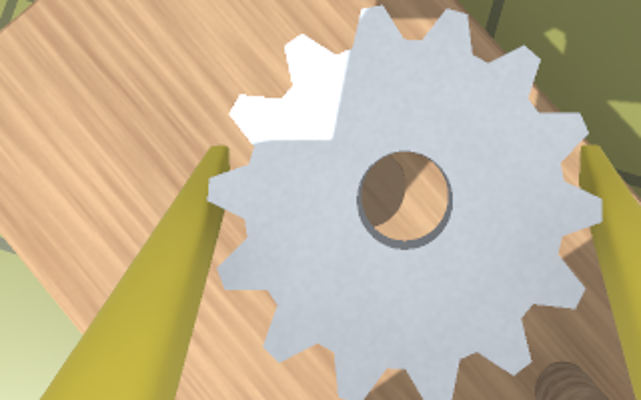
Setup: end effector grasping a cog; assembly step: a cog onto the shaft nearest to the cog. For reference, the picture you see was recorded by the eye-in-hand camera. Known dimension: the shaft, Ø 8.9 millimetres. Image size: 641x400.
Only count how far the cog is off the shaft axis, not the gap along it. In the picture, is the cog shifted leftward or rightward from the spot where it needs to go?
It's shifted rightward.

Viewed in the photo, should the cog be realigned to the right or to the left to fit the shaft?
Left

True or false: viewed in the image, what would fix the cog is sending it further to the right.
False

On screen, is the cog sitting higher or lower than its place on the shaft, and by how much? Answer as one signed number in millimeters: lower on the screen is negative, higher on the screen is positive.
-1.0 mm

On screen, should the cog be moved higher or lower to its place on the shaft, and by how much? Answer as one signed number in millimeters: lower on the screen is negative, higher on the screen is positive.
+1.0 mm
